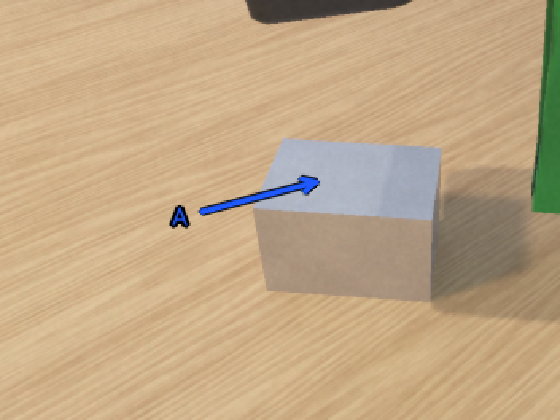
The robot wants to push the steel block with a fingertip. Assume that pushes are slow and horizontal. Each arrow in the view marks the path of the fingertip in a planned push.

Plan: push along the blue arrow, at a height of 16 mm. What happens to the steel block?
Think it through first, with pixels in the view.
The push goes from (202, 211) to (315, 182).
In the view, it goes mostly right.
The center of mass is at (354, 218).
The push's line passes above the center of mass.
Pushing right, above the center of mass, turns it clockwise.
Answer: It slides, and turns clockwise by about 20° (seen from above).
